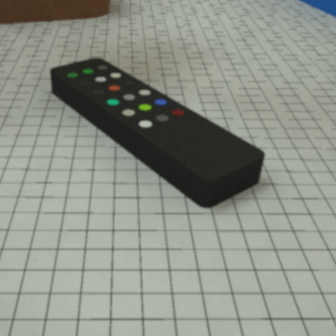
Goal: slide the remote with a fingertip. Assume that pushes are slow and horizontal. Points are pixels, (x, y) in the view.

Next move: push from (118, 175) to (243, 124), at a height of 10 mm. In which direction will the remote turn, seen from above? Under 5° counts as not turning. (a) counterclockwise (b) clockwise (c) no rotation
a
